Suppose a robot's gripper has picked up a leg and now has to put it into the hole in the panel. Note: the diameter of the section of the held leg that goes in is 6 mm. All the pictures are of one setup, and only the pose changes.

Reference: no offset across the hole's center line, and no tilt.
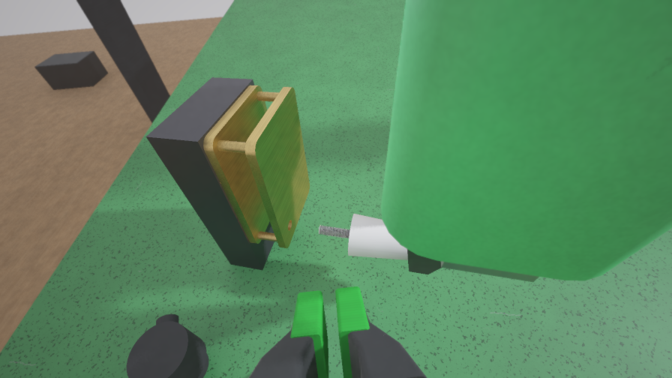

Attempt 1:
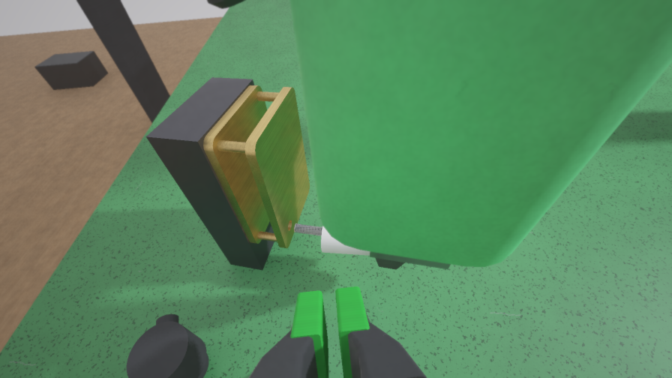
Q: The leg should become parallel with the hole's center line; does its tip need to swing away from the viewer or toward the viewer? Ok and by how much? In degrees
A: 1° away

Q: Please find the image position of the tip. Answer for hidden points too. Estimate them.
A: [295, 227]

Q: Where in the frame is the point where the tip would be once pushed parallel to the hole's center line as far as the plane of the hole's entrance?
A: [291, 227]

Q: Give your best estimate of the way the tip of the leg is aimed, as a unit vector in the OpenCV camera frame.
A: [-0.98, -0.11, 0.17]

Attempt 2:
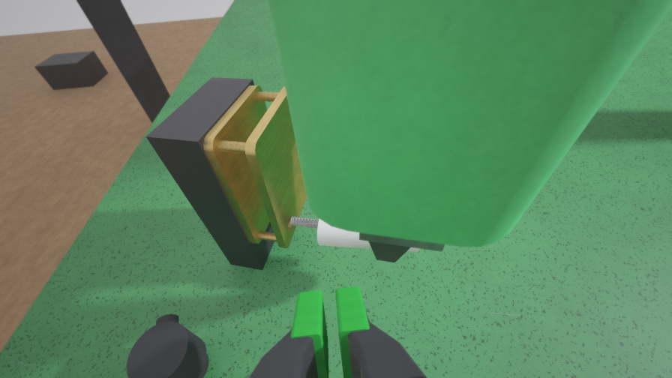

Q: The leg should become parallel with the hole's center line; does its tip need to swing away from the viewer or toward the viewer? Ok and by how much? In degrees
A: 1° toward

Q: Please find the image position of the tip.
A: [292, 220]

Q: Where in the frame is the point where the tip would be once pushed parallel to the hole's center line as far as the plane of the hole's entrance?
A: [290, 220]

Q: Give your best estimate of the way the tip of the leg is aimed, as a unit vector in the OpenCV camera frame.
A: [-0.97, -0.11, 0.19]

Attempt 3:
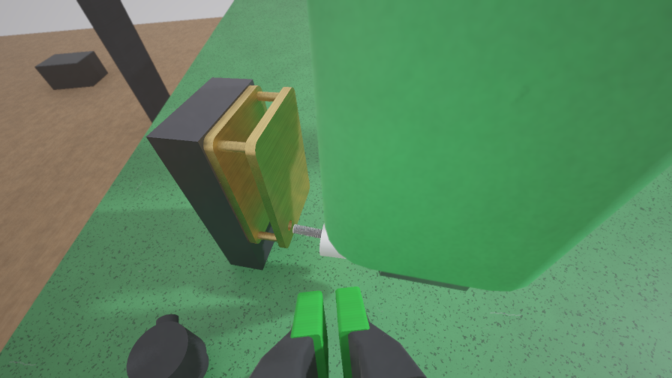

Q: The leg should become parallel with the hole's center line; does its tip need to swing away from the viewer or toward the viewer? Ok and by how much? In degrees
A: 1° away

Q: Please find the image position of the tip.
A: [294, 228]

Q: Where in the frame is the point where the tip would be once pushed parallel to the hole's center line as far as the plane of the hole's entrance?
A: [288, 227]

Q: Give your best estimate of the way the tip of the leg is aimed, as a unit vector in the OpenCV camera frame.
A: [-0.97, -0.16, 0.18]

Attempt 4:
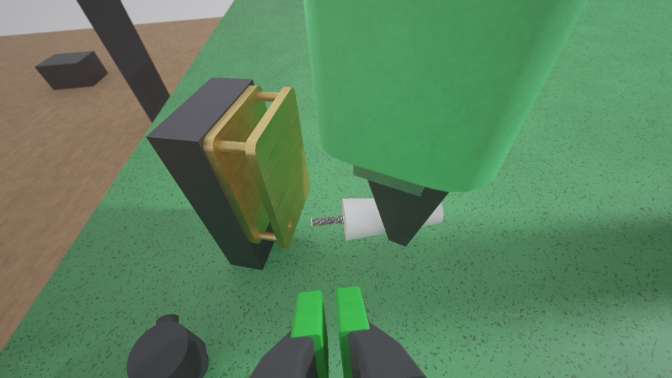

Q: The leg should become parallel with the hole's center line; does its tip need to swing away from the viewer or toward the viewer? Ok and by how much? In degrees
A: 10° away

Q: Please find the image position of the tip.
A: [311, 222]

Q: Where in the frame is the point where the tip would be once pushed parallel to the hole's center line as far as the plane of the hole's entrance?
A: [288, 219]

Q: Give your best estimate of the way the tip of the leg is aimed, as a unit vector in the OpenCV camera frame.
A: [-1.00, 0.10, -0.02]

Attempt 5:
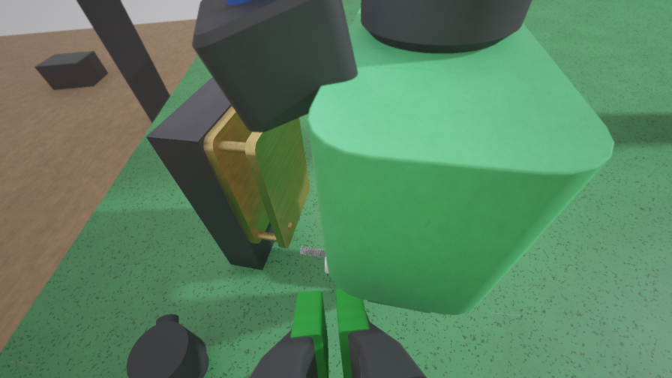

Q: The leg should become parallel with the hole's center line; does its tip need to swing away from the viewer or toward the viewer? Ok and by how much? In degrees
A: 0°

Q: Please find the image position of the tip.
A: [301, 249]

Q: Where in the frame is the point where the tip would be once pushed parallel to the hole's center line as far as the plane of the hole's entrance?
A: [296, 249]

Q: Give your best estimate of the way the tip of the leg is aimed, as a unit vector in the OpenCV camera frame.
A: [-0.98, -0.12, 0.18]

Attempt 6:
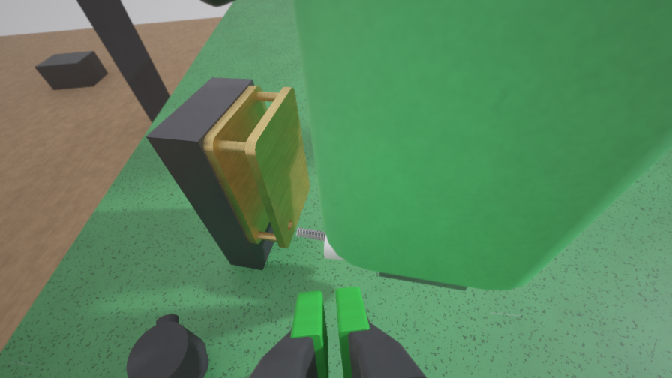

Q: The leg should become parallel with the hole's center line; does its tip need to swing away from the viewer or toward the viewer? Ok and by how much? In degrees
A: 0°

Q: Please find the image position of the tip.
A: [298, 231]

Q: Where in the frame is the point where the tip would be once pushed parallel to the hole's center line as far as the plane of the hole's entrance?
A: [288, 230]

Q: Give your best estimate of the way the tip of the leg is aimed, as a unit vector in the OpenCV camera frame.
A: [-0.97, -0.13, 0.19]

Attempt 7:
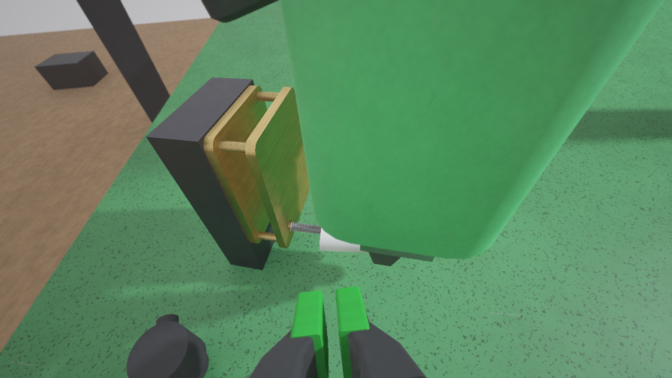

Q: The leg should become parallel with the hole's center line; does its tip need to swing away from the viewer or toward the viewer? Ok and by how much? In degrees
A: 8° away

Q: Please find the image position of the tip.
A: [291, 226]

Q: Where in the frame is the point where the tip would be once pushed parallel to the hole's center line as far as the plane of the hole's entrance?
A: [290, 226]

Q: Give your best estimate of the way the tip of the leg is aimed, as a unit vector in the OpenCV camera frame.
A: [-0.99, -0.12, 0.05]
